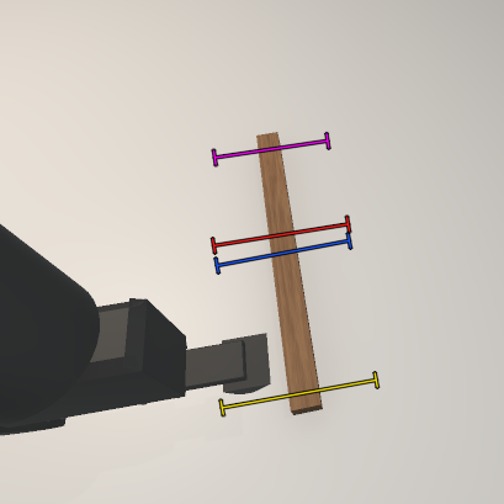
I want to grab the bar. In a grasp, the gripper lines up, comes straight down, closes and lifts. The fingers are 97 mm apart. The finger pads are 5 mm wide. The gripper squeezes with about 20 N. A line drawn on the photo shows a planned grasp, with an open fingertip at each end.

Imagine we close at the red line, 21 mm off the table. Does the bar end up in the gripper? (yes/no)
no
